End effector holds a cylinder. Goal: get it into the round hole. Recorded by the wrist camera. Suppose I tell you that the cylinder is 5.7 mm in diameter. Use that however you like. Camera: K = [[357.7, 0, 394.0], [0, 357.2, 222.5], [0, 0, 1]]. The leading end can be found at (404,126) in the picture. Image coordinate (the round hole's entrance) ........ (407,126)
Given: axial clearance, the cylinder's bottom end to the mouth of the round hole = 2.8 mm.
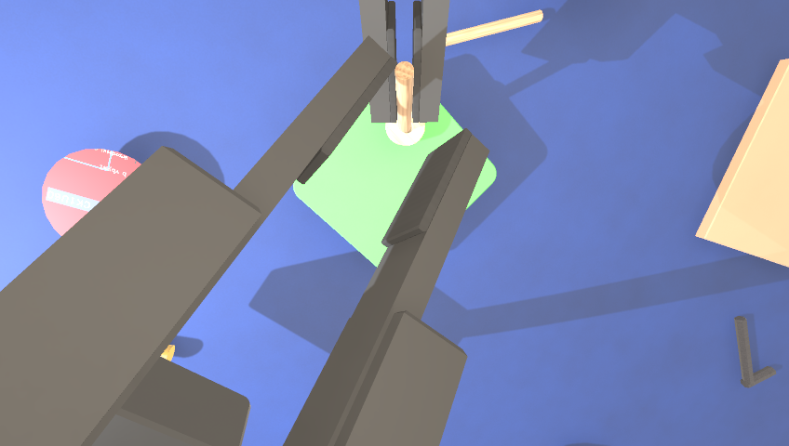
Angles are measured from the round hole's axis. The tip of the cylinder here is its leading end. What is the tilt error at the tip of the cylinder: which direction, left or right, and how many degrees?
Right, 11.2°
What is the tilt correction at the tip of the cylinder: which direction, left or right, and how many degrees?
Left, 11.2°
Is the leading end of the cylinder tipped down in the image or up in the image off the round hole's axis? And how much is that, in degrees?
15.8 degrees down
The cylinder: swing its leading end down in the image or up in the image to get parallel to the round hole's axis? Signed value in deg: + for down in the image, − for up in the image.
-15.8
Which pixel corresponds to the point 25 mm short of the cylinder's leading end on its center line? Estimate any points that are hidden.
(404,106)
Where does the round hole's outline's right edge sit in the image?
(413,126)
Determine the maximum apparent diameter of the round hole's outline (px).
14
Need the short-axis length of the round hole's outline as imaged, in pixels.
13
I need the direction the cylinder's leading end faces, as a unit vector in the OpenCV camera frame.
[0.03, 0.03, 1.00]
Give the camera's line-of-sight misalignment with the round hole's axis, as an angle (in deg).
11.9
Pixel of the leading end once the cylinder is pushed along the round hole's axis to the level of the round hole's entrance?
(403,126)
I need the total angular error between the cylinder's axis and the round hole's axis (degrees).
19.6
